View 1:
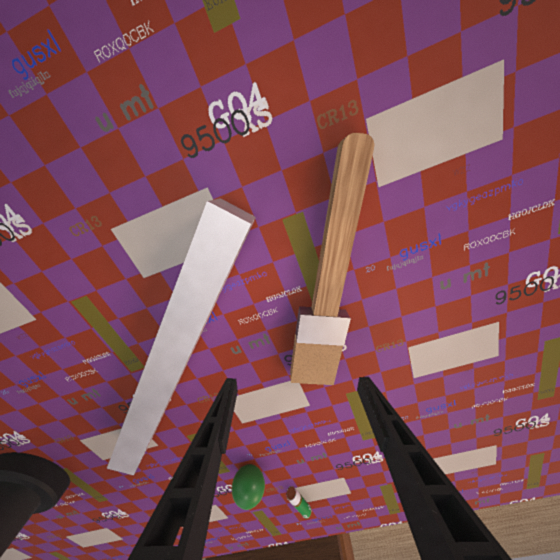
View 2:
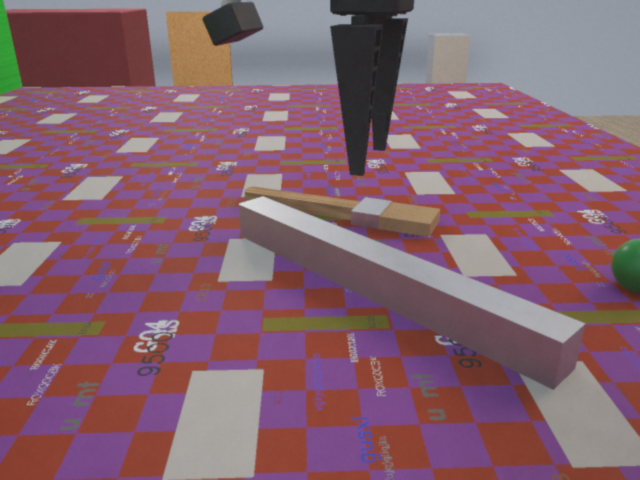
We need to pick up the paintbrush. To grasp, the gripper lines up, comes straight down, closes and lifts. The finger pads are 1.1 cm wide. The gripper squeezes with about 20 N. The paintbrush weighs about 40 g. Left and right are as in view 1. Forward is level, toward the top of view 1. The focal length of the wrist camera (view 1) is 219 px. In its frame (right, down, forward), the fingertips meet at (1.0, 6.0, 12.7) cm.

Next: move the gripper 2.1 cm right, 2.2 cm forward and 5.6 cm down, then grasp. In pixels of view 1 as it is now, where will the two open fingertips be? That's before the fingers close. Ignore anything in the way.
(274, 303) and (364, 302)

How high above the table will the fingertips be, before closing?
0.5 cm

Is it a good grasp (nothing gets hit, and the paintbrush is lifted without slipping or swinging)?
Yes.
